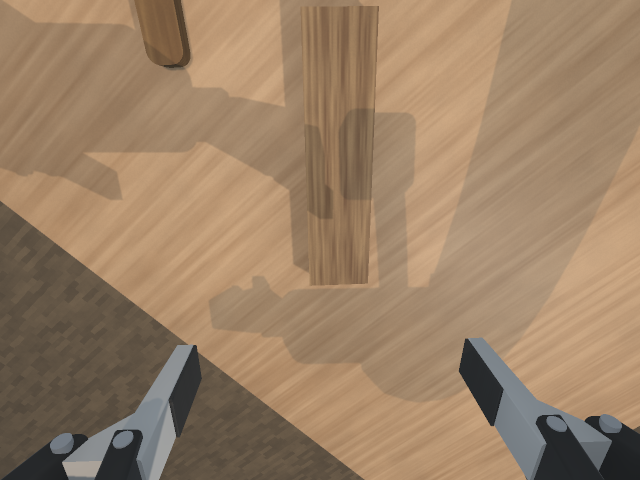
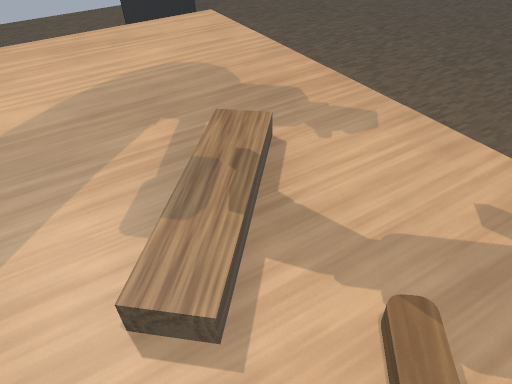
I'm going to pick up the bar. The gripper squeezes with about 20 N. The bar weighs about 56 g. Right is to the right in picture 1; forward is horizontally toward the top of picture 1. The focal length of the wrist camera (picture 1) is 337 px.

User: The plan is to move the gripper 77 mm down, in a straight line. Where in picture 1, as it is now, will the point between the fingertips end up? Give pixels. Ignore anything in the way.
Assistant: (322, 268)

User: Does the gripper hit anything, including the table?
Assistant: No
